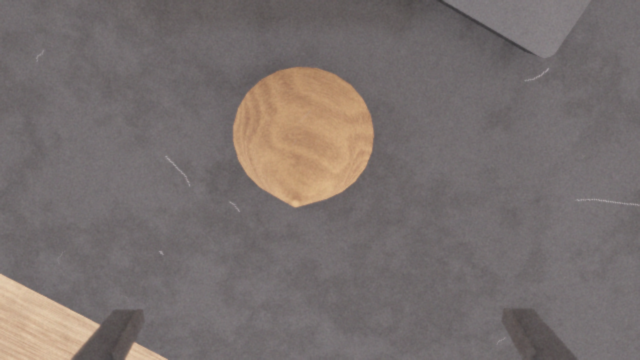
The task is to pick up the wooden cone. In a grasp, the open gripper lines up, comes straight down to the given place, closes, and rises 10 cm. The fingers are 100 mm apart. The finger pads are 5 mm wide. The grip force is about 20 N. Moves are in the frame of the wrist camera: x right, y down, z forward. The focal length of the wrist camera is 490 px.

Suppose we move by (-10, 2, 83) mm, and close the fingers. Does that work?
No

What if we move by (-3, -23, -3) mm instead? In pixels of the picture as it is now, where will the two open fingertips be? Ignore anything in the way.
(131, 234) and (496, 233)

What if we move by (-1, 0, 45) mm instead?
(185, 281) and (454, 280)

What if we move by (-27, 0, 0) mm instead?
(49, 315) and (407, 313)

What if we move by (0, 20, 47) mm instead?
(189, 334) and (455, 333)

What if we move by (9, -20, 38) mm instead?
(207, 229) and (486, 228)

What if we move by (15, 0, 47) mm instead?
(229, 280) and (496, 279)
